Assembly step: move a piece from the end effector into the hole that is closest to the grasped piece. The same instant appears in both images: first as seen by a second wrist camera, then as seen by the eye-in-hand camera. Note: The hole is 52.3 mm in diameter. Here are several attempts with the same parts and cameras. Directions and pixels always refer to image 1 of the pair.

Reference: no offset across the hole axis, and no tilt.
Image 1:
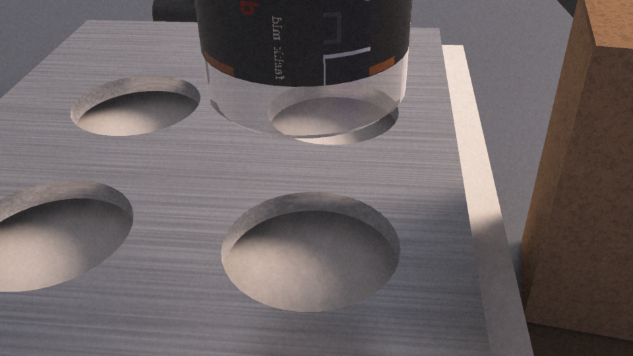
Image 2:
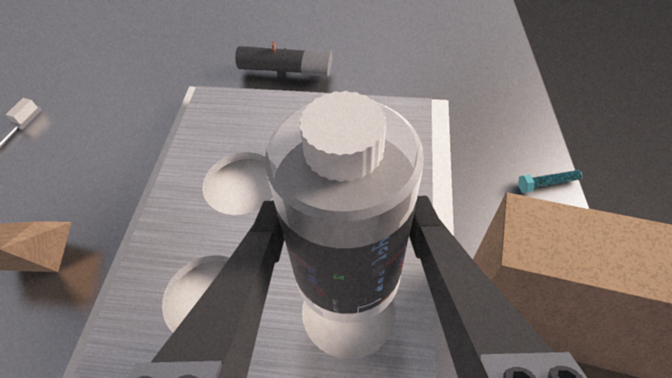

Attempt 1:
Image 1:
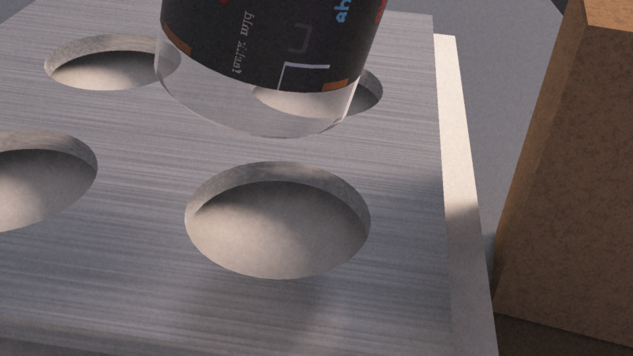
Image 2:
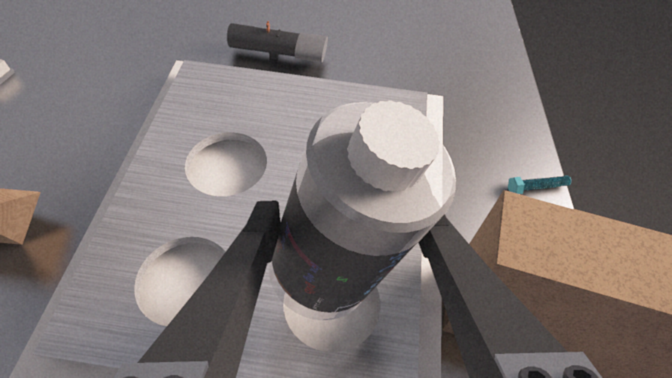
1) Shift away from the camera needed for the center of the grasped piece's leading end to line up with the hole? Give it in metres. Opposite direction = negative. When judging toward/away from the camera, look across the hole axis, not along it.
-0.001
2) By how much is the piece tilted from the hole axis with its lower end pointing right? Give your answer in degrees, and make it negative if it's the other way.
-12
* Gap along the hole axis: 0.039 m

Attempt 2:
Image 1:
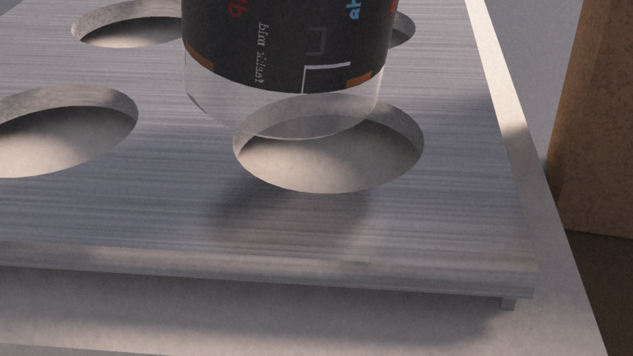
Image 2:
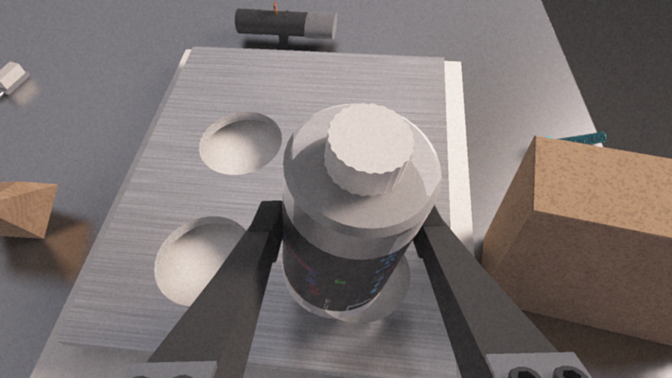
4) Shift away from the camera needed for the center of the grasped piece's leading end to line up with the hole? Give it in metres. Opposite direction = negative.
+0.005
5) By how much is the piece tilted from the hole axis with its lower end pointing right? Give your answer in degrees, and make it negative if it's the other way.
-8
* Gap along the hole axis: 0.018 m

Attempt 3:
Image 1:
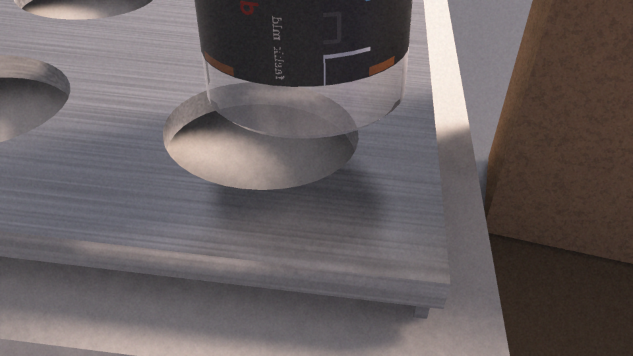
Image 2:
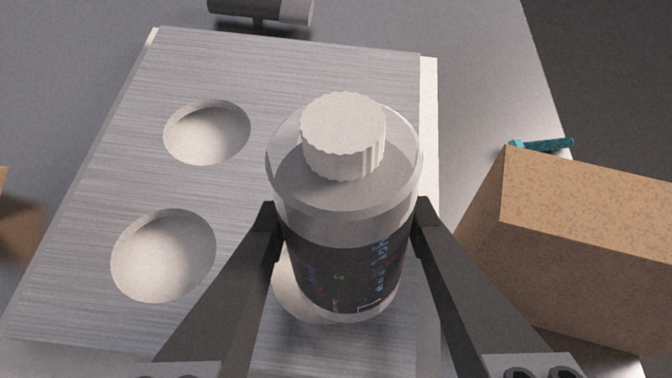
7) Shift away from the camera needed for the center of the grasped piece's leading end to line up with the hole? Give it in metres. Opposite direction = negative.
+0.007
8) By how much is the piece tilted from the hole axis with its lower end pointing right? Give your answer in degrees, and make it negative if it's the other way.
+4
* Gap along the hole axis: 0.016 m
